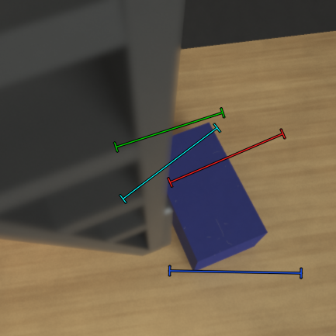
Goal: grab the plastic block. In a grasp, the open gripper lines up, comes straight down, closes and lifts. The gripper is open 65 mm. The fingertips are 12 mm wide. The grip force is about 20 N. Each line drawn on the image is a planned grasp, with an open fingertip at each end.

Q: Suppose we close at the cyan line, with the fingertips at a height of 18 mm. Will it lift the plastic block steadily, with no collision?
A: Yes
